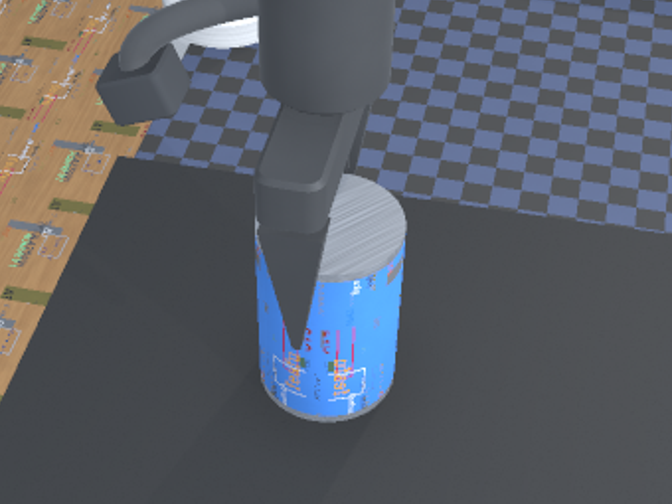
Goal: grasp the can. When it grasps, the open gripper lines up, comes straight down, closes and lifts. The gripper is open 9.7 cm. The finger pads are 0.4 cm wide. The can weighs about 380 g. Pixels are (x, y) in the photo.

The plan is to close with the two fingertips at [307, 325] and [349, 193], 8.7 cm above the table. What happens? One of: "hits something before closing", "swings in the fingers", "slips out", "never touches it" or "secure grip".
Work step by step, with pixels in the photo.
Way in: clear.
The fingers overlap it by 2.3 cm from their tips.
Width at the pads: 7.3 cm
Once gripped, the pads press on it head-on.
Weight: about 380 g
Center of mass: [328, 300], 0.2 cm horizontally from the middle of where it's gripped
The pads can hold that.
Answer: secure grip
